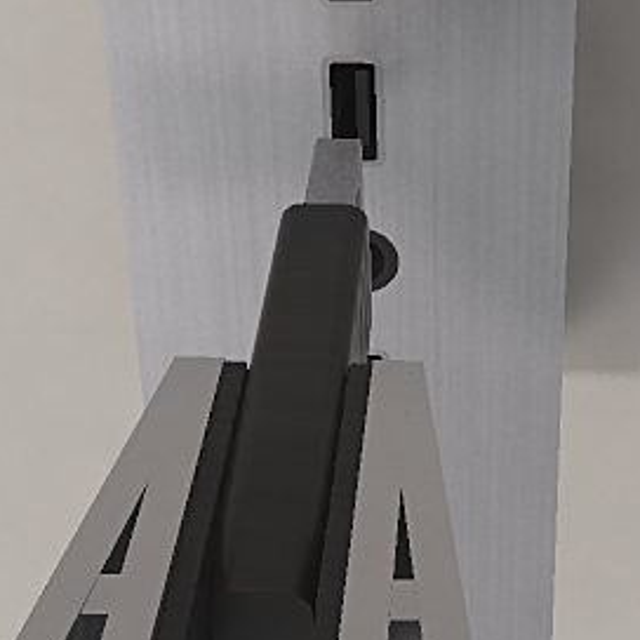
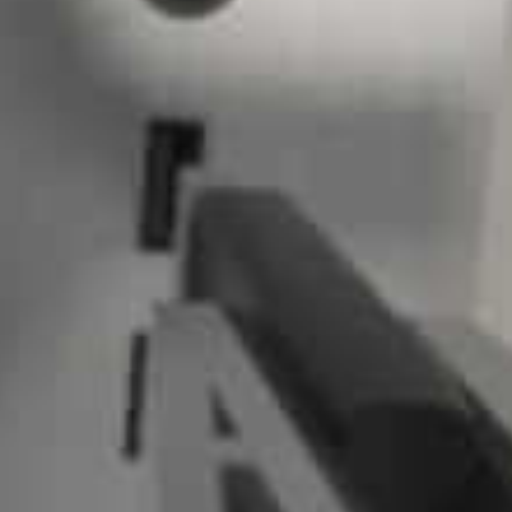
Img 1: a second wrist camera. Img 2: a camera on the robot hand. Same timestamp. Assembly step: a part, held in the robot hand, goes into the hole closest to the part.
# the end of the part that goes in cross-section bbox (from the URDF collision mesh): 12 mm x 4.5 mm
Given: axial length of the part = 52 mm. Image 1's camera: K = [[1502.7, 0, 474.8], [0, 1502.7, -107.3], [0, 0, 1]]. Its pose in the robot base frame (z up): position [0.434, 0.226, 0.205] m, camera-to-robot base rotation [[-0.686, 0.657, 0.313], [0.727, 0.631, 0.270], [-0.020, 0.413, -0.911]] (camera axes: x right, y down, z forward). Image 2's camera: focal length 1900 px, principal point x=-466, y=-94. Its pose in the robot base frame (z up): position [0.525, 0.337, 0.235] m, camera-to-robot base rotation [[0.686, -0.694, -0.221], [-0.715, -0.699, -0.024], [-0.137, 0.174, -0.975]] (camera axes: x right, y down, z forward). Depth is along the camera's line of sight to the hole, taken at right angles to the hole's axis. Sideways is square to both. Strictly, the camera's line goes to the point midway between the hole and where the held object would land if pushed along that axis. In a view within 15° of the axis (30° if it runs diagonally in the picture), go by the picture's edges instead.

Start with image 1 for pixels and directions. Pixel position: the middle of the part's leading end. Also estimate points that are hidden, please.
x=341, y=185

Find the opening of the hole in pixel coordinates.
x=353, y=112

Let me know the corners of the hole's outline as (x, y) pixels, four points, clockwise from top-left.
x=328, y=62, x=375, y=62, x=377, y=160, x=332, y=159

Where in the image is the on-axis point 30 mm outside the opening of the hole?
x=322, y=294

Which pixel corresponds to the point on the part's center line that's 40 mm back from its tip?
x=287, y=516

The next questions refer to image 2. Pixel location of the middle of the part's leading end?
x=203, y=239

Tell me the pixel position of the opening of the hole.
x=171, y=187

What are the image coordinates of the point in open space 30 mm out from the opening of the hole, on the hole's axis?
x=249, y=317

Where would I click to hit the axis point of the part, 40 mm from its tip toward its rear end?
x=341, y=436

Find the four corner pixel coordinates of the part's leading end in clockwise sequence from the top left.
x=179, y=166, x=236, y=169, x=226, y=312, x=169, y=308

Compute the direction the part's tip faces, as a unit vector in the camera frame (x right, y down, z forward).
[0.13, -0.13, 0.98]

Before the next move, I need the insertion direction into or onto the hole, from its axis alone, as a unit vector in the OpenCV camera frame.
[0.14, -0.17, 0.98]

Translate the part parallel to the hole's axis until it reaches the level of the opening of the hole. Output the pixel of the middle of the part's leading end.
x=171, y=187

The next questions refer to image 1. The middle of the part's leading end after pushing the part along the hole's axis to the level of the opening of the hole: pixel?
x=353, y=112

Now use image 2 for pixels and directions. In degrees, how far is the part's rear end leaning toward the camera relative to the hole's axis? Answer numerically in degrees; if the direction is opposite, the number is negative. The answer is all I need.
2

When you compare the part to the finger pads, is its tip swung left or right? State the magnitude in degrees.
0°

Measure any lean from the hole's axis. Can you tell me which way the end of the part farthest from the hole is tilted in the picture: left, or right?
Right

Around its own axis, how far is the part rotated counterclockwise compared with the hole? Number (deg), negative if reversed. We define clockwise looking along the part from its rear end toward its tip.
0

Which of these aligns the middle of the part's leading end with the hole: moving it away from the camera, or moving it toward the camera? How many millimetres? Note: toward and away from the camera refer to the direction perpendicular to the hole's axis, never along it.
0 mm
